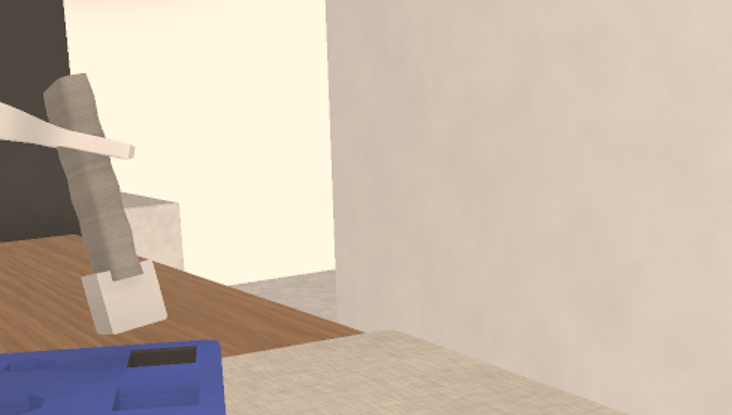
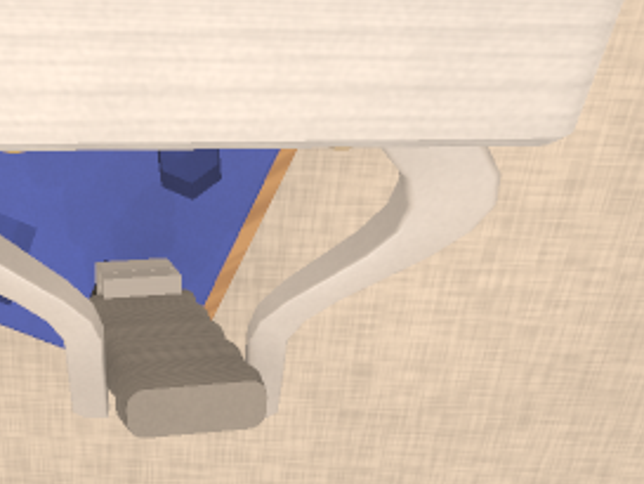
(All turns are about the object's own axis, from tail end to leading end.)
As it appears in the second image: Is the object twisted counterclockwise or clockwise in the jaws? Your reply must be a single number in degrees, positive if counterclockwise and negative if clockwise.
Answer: +1
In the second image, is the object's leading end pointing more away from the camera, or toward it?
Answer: Away
